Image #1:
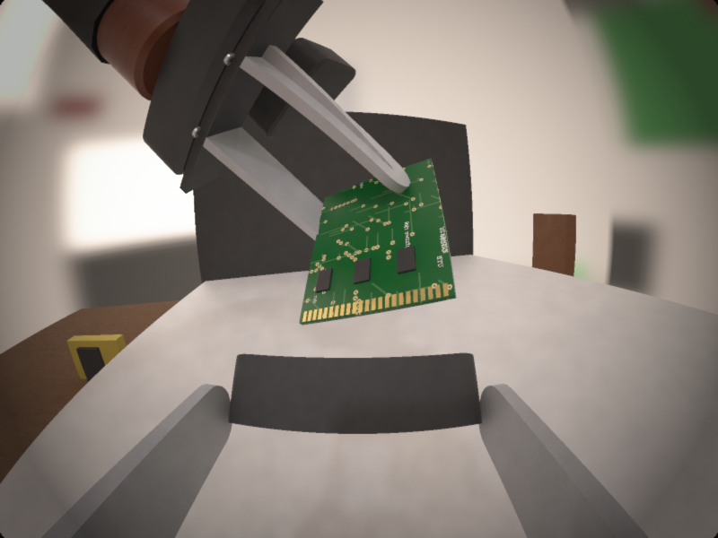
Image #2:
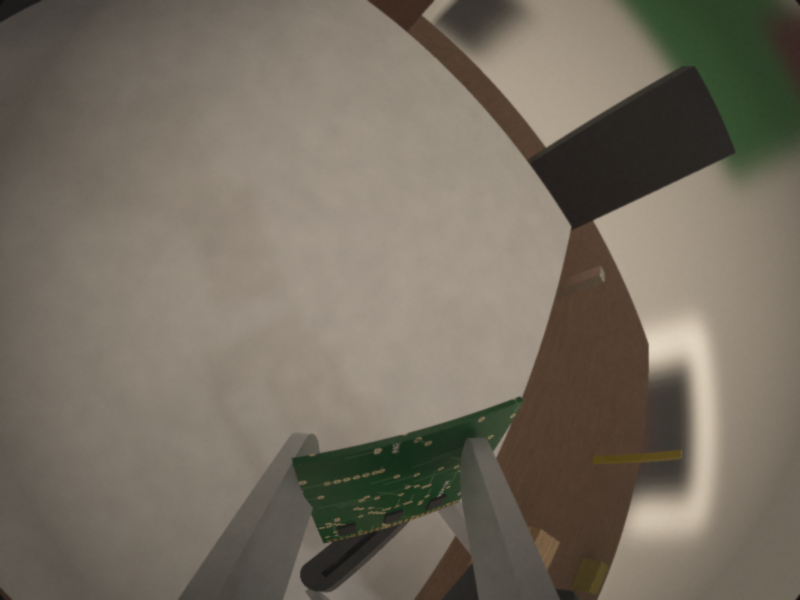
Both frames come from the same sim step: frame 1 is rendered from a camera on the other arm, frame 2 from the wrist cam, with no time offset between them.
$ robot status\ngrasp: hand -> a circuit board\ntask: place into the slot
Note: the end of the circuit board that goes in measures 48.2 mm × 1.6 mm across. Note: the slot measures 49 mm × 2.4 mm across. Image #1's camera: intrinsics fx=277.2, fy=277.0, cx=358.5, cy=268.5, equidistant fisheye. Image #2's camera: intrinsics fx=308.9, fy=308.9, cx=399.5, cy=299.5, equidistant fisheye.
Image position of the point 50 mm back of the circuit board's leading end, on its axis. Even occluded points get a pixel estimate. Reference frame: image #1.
[374, 193]
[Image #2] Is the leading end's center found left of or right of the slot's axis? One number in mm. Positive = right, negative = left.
7.2
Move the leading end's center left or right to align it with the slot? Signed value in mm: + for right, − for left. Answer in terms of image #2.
-7.2
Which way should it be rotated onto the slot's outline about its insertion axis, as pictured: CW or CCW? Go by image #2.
CCW
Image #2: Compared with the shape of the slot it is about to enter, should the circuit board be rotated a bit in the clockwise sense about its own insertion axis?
No
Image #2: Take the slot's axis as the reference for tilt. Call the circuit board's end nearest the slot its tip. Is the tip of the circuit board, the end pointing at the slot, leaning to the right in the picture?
No
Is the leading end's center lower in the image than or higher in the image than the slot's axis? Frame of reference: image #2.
Higher
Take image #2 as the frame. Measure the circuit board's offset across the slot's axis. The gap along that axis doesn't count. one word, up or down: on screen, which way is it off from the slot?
up
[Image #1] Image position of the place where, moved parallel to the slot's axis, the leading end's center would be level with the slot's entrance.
[369, 358]
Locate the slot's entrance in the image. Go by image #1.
[347, 362]
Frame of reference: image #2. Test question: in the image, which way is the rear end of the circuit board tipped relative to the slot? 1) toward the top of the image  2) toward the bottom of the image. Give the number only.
1
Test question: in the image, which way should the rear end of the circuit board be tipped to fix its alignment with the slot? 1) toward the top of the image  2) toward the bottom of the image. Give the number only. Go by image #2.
2
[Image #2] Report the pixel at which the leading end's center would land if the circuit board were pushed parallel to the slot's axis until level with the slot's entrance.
[391, 530]
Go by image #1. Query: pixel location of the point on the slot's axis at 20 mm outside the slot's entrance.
[348, 297]
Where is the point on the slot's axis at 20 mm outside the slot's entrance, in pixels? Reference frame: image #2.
[371, 522]
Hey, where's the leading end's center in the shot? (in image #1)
[368, 313]
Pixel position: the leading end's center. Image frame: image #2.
[393, 523]
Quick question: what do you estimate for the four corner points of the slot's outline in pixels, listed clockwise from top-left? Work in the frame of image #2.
[320, 573], [412, 489], [417, 493], [325, 577]
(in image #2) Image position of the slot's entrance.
[371, 533]
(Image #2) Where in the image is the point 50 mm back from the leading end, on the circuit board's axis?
[417, 455]
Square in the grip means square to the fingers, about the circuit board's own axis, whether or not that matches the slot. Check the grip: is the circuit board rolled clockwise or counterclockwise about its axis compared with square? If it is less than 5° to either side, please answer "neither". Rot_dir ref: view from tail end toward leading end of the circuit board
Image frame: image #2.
Counterclockwise
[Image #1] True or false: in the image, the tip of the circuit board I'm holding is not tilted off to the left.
False
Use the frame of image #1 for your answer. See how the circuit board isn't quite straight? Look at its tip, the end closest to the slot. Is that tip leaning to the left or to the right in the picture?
Left
